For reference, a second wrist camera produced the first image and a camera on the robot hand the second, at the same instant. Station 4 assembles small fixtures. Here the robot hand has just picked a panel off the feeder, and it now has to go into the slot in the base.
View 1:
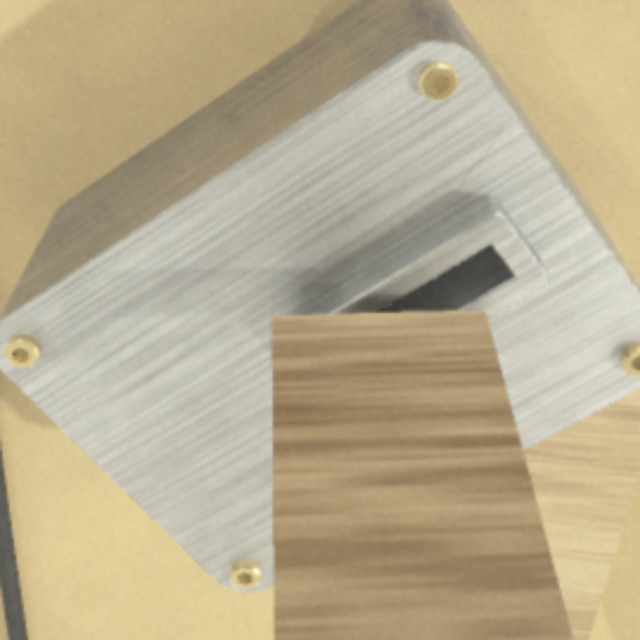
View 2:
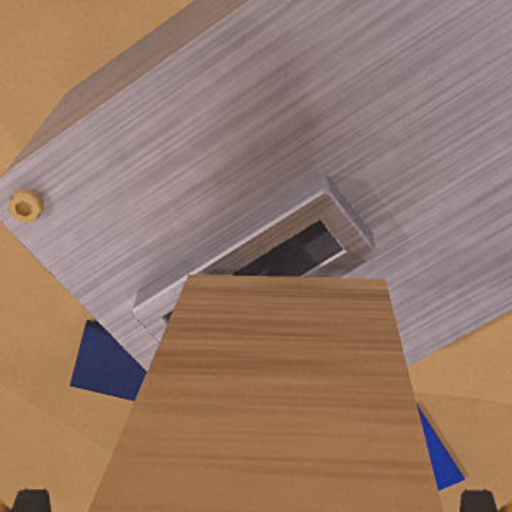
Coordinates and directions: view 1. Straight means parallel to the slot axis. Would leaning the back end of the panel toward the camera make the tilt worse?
No
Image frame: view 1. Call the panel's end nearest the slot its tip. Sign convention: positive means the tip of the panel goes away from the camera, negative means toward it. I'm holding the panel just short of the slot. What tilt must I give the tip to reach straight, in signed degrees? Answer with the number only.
13
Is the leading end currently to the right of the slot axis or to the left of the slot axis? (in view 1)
left
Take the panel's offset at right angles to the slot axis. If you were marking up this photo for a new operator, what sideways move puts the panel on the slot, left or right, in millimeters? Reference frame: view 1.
Right, 4.9 mm
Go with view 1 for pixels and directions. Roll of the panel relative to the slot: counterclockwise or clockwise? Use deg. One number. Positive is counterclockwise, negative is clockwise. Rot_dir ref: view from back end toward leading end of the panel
-36
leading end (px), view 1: [377, 326]
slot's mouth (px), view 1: [413, 314]
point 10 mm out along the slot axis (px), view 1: [422, 363]
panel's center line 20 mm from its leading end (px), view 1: [396, 465]
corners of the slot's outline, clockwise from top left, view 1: [315, 350], [490, 245], [515, 277], [340, 380]
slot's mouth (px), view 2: [252, 285]
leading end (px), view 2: [286, 295]
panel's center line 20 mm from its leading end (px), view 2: [280, 369]
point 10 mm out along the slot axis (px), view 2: [249, 330]
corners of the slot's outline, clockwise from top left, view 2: [163, 317], [320, 220], [344, 250], [188, 344]
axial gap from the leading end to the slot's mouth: 2.5 mm
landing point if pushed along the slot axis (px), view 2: [286, 284]
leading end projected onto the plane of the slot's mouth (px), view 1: [376, 315]
